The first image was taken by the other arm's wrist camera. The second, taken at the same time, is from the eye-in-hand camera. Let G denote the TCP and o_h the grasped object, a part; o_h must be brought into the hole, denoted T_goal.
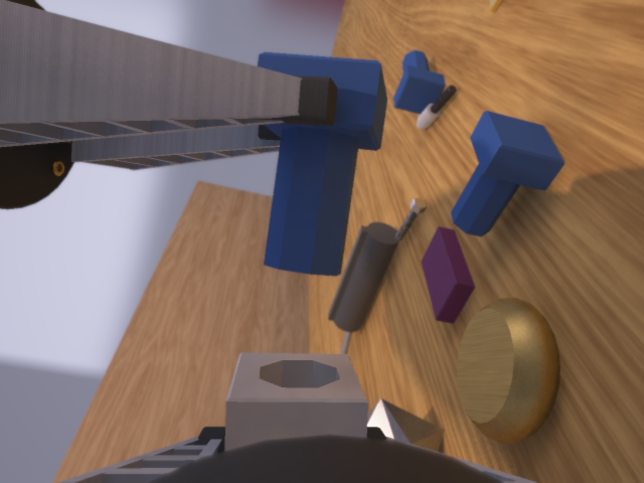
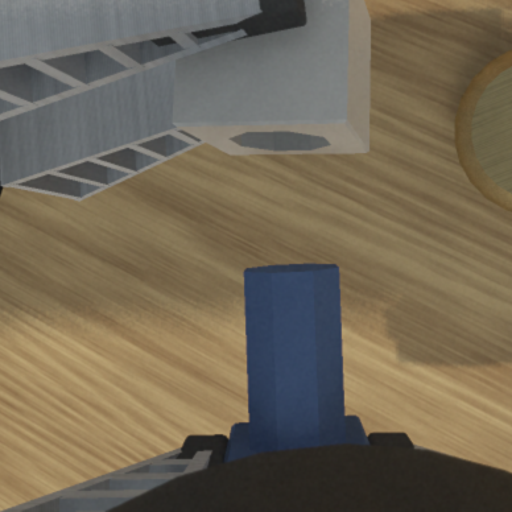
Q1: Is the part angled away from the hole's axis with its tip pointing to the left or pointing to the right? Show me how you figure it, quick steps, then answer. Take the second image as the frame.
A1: Tip at [291, 267]
30 mm back along its center line: [296, 420]
If it were straight, that would be at [286, 424]
The difference has a component of 10.2 px to the right
At about 5.13 px/mm, that's 10.2 / 5.13 = 2.0 mm
Its rear end leans asin(2.0 / 30) = 4° that way, so its tip points to the left
Answer: Left
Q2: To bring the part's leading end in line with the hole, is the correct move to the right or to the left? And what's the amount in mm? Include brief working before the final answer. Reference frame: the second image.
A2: Tip at [291, 267], hole at [280, 141]
Gap along the axis ≈ 25.5 mm
Pushed straight in, it lands at [294, 141]
Its miss has a component of 14.2 px to the right
Scale that way ≈ 4.91 px/mm
Offset = 14.2 / 4.91 = 2.9 mm
Answer: 2.9 mm left
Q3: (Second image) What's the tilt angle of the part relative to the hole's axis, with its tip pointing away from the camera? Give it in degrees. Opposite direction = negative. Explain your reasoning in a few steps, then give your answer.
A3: If it were straight, the part would be seen about 90° from end-on
It's seen about 95° from end-on
Its rear end leans 95 - 90 = 5° further from the camera, so its tip points nearer to the camera
Answer: -5
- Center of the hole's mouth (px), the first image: [299, 372]
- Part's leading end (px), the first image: [302, 269]
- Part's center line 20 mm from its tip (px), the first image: [313, 190]
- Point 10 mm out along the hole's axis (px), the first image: [300, 333]
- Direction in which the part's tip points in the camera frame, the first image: [-0.14, 0.99, 0.02]
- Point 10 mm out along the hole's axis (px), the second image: [279, 190]
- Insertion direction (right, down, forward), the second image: [0.02, -0.99, 0.13]
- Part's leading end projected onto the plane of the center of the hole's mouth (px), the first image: [299, 368]
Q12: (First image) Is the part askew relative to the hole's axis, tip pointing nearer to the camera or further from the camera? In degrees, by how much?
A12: 3 deg nearer
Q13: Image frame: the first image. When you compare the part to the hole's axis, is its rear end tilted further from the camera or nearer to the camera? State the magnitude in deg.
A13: 3 deg further
